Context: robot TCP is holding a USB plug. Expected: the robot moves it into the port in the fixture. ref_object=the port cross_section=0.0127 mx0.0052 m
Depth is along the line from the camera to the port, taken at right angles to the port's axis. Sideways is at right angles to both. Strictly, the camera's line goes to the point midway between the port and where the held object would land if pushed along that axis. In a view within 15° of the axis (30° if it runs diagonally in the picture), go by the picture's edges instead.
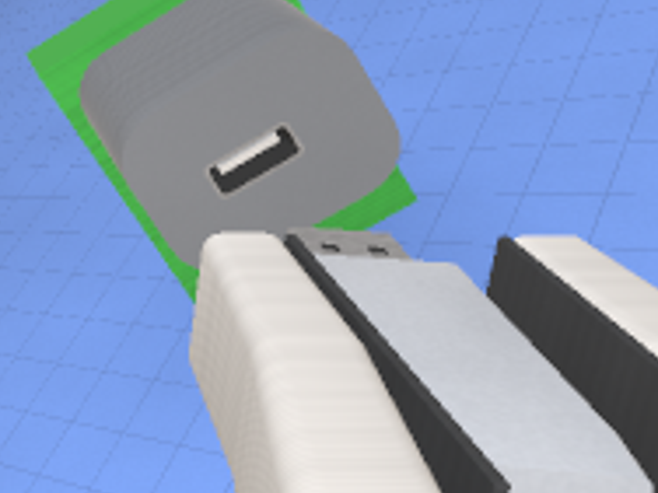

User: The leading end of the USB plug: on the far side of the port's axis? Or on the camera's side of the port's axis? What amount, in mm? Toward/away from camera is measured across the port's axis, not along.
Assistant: 0.8 mm to the camera's side
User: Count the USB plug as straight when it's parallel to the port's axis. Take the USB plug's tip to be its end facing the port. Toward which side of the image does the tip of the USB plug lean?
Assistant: Right
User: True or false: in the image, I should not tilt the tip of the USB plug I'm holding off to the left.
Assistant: False
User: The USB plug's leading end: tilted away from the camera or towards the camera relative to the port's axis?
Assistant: away
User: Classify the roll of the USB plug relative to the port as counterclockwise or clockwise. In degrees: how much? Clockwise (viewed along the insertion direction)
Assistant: 35° clockwise
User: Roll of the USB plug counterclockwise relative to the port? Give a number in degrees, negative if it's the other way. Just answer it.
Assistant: -35
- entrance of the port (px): (254, 160)
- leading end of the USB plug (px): (335, 245)
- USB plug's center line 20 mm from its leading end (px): (396, 327)
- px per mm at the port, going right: 7.0
